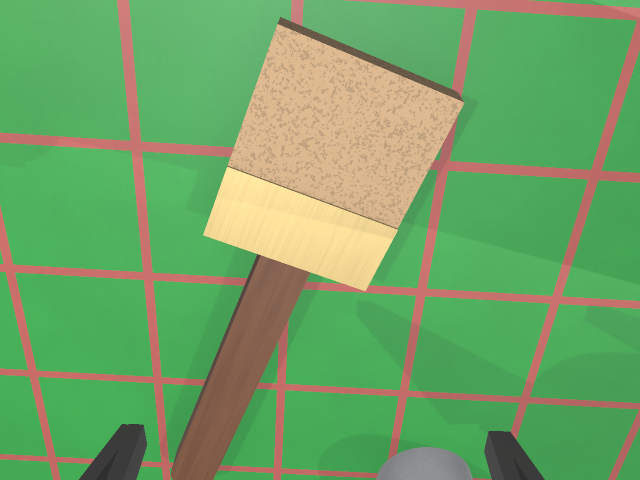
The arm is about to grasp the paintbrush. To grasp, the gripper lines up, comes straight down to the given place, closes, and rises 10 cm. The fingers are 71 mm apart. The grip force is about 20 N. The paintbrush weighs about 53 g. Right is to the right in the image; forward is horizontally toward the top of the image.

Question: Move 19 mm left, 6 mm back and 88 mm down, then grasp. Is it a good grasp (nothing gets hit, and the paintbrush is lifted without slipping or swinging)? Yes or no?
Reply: No

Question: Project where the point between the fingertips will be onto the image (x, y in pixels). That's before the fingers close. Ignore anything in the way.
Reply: [265, 249]

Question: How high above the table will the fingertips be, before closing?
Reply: 8 mm

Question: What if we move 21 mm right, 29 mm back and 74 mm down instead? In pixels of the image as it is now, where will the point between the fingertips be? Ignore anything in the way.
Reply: [379, 329]

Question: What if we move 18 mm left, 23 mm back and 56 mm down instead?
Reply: [262, 350]

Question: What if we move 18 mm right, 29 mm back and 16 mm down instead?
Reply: [389, 470]

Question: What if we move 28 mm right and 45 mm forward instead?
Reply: [478, 253]
